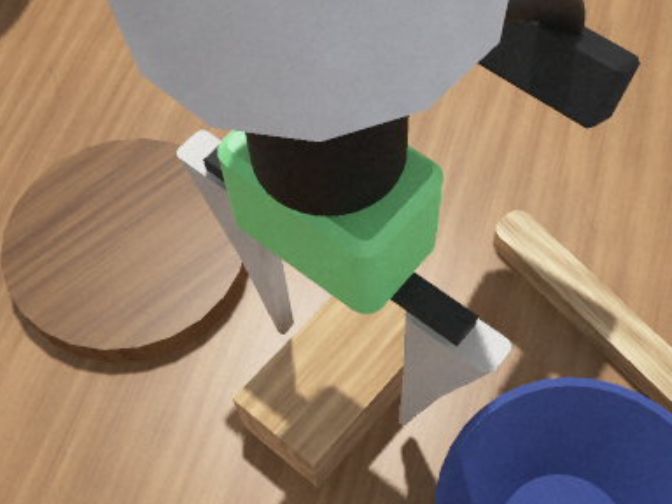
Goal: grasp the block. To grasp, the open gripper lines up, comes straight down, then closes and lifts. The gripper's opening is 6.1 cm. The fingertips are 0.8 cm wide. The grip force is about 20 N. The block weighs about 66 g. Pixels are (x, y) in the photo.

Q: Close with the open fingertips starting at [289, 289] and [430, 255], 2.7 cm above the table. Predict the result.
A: It slips out of the fingers as they lift.
